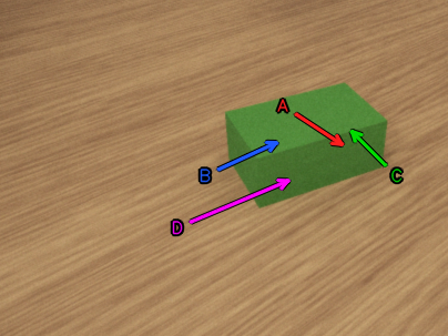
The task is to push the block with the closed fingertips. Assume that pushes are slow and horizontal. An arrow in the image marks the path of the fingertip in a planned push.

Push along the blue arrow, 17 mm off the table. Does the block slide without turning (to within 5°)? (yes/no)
no
